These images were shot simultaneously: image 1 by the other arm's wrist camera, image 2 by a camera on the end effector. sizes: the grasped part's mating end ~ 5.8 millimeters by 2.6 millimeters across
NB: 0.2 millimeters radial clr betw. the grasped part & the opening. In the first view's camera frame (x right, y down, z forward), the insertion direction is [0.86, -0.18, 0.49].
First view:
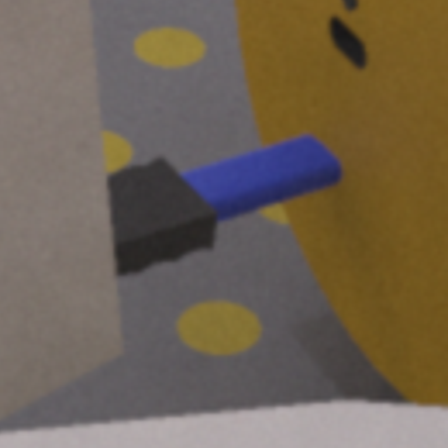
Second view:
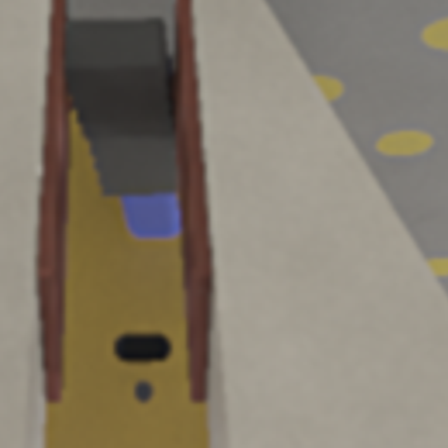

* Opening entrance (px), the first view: (347, 42)
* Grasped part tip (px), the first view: (323, 159)
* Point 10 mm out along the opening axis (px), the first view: (240, 69)
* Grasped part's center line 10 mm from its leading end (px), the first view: (225, 189)
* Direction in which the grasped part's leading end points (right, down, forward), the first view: [0.80, -0.18, 0.57]
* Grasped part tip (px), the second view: (154, 226)
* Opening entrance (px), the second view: (142, 347)
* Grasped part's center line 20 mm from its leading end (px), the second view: (138, 153)
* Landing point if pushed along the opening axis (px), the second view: (154, 227)
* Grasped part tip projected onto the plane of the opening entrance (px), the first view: (327, 158)

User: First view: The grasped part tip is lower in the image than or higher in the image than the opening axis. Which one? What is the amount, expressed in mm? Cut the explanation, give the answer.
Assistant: 8.8 mm lower

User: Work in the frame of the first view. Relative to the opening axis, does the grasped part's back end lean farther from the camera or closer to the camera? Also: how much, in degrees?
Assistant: 6° closer

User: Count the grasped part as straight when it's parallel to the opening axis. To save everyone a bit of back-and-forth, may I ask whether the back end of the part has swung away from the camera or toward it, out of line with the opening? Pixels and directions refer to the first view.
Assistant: Toward

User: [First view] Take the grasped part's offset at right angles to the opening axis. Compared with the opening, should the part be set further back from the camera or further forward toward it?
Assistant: Further forward

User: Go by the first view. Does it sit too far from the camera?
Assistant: Yes.

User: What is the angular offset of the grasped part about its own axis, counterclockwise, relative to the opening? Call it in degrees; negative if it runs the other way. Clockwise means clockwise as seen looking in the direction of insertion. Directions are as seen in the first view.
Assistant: -2
